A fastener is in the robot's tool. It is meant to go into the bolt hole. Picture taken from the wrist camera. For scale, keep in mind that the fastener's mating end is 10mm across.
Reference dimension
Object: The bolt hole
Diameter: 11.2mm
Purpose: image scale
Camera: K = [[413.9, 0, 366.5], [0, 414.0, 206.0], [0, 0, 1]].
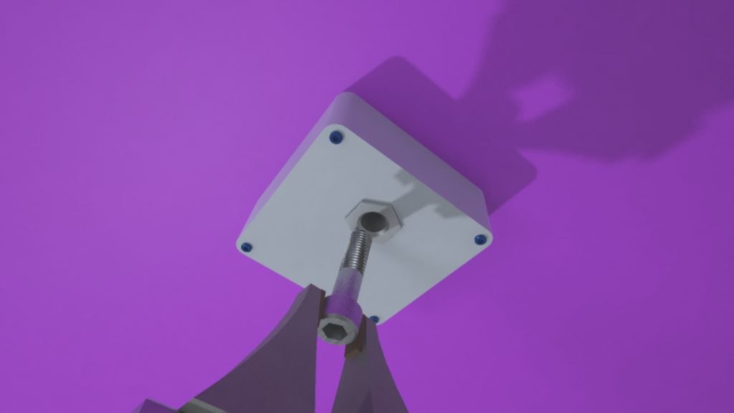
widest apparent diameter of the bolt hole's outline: 26 px
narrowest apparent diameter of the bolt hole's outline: 20 px
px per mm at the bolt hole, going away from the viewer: 1.8
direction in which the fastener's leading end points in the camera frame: [0.16, -0.55, 0.82]
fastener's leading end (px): (361, 238)
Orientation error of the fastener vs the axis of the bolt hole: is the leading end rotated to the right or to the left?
right
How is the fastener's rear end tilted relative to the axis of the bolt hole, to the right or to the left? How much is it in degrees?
4 degrees left
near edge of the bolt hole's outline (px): (374, 214)
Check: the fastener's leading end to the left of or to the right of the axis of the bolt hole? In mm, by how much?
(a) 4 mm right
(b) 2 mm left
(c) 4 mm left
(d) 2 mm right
c
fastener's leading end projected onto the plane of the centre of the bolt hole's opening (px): (361, 233)
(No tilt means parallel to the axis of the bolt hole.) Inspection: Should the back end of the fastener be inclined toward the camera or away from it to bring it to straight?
The back end should be inclined 3° away from the camera.
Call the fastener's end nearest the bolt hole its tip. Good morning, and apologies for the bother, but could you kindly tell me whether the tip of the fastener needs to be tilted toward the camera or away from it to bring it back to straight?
Toward
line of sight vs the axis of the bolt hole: 40 degrees
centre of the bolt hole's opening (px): (373, 224)
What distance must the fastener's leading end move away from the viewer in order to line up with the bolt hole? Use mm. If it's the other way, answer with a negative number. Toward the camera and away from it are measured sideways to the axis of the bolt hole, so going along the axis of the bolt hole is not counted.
-6
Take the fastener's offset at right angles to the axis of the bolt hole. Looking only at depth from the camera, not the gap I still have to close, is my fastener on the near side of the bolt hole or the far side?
It's on the far side.
